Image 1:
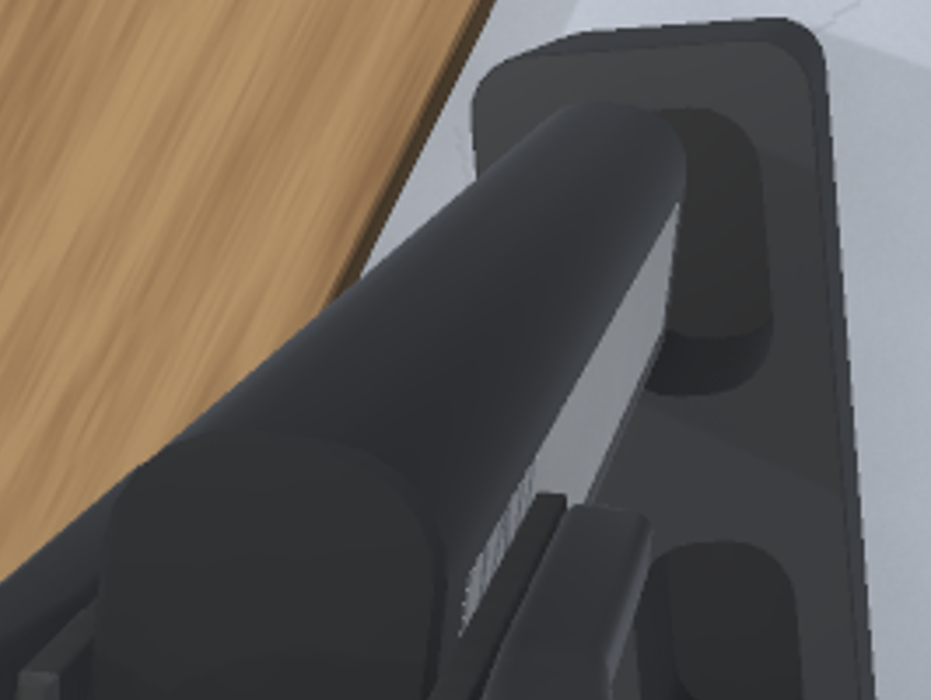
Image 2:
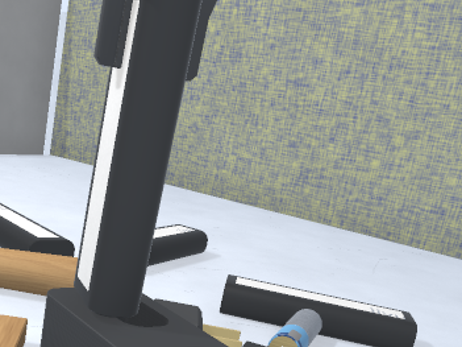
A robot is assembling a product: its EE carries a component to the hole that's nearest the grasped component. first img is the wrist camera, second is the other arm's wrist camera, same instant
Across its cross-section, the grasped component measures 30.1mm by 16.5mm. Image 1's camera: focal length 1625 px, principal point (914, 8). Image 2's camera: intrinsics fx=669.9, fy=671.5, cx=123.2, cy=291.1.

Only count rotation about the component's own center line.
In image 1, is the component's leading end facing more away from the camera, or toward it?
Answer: Away
